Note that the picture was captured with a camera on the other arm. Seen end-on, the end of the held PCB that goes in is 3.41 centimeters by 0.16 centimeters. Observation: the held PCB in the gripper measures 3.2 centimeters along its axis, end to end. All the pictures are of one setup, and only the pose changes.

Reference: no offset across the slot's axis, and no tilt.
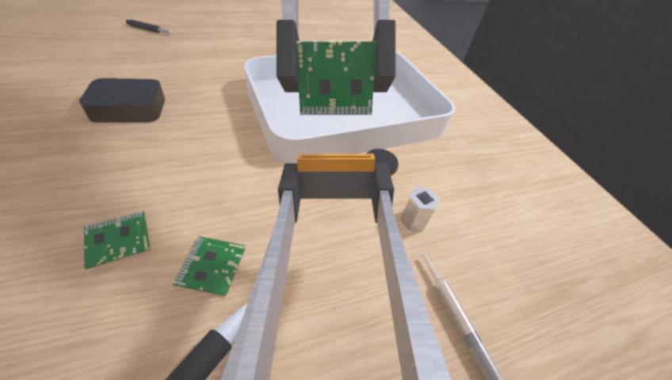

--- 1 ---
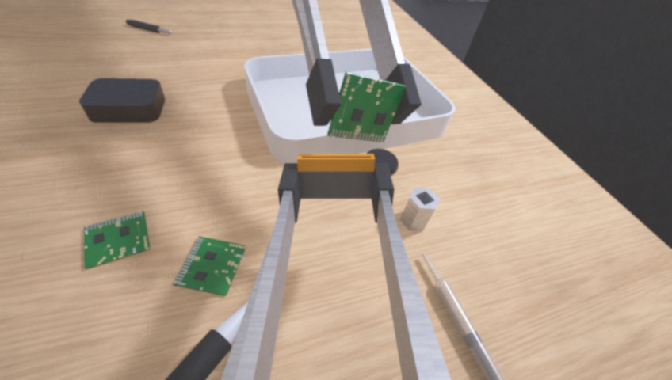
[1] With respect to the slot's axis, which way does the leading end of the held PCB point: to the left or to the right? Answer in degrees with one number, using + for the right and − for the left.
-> -16
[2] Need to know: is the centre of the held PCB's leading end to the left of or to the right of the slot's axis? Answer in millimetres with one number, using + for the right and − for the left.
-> 10.4
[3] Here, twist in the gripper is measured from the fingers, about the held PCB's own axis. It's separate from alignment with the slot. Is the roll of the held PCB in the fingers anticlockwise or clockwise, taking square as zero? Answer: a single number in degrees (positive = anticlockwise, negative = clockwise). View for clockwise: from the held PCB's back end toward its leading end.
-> 1
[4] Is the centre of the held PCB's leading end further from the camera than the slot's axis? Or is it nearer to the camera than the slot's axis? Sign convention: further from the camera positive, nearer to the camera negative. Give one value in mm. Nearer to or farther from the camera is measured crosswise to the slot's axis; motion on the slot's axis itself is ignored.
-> 9.9
